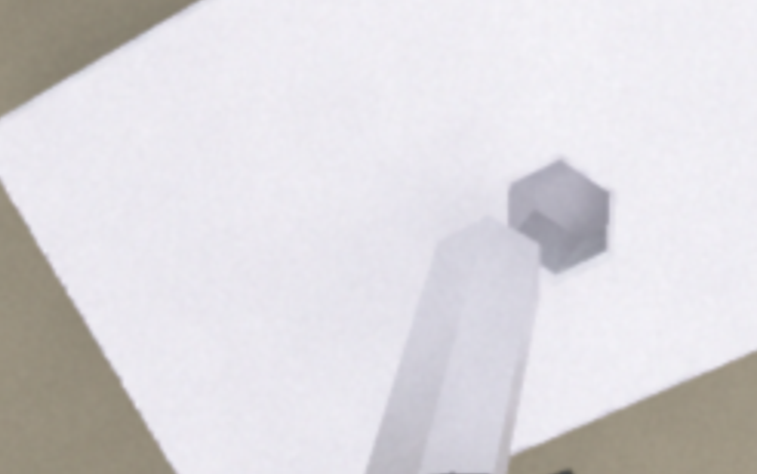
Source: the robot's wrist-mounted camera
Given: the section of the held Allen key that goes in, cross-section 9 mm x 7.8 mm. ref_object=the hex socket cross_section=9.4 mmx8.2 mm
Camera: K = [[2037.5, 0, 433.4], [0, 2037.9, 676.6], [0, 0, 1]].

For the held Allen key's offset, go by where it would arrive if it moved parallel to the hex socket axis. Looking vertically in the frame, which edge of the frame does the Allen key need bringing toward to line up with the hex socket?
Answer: The top edge
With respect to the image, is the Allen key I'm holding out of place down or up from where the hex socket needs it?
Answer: down
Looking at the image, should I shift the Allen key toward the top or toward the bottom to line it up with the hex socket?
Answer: Shift it toward the top of the image.
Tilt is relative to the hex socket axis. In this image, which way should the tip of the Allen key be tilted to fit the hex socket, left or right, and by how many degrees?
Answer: Right, 8 degrees
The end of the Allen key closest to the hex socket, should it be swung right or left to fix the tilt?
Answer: It should be swung right.
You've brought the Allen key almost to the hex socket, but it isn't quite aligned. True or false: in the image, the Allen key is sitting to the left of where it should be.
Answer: True
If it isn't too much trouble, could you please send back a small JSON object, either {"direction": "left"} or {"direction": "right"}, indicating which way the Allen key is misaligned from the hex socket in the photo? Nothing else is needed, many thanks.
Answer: {"direction": "left"}
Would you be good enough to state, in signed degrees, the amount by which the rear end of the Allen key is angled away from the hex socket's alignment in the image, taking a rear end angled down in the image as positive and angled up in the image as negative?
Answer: +4°
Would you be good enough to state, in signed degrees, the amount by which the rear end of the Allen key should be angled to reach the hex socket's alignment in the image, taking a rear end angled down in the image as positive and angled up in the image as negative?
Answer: -4°
